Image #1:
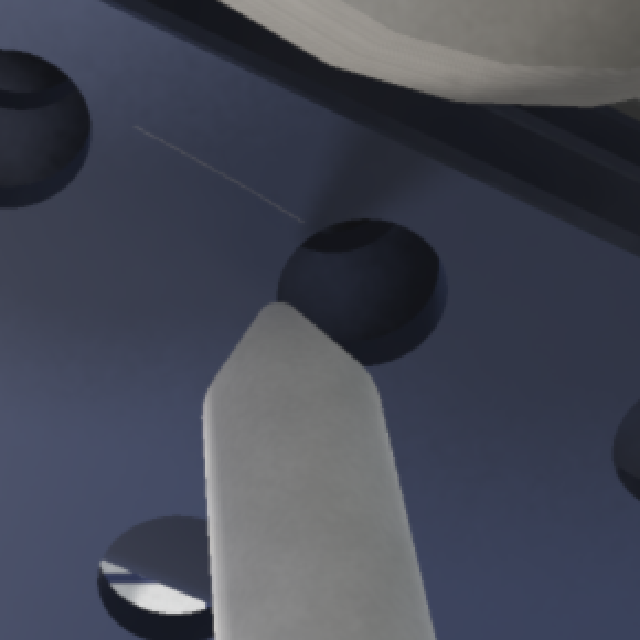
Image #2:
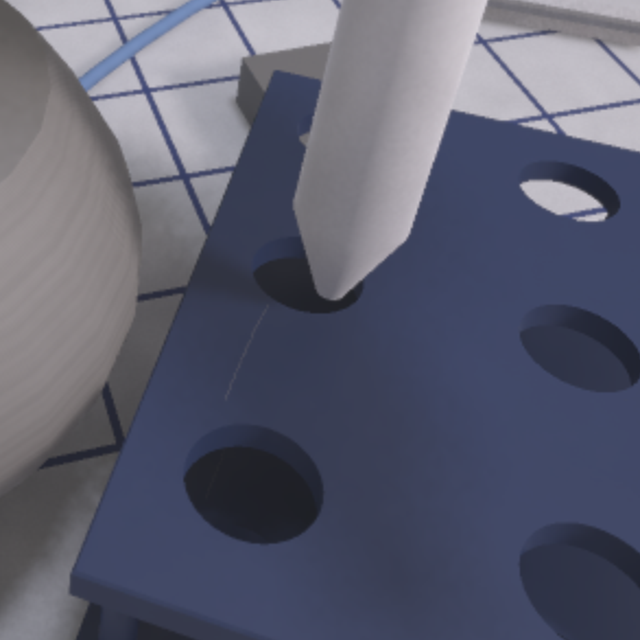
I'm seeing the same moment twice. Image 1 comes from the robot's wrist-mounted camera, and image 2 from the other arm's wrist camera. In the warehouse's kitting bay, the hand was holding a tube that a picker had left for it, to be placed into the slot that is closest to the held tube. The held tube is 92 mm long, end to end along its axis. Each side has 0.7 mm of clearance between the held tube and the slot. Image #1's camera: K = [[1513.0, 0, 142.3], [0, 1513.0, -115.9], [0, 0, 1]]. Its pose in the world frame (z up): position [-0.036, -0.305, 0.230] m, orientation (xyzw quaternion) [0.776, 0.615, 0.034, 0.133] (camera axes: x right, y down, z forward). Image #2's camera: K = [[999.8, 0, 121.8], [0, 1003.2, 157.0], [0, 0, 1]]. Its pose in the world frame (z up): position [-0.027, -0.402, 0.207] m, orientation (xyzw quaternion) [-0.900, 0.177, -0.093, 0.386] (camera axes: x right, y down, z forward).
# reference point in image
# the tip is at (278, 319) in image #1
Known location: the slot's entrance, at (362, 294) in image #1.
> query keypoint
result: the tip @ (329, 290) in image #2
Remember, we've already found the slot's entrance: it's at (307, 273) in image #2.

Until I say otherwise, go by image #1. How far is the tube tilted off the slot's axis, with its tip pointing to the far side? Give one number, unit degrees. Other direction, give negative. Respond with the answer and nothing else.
-1
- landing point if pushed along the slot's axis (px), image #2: (323, 315)
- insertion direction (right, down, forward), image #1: [-0.01, -0.31, 0.95]

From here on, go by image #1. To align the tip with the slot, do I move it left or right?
right

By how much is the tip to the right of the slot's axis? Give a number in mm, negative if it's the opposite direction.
-9.1
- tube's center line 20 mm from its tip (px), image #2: (359, 185)
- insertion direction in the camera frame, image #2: [-0.07, 0.81, 0.59]
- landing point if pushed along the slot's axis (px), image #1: (273, 290)
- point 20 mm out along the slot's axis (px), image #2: (331, 174)

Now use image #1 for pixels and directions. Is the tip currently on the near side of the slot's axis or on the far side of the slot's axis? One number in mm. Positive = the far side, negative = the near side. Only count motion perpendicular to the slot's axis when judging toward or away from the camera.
-2.5

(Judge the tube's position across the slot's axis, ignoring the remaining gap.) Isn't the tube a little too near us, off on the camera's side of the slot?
Yes
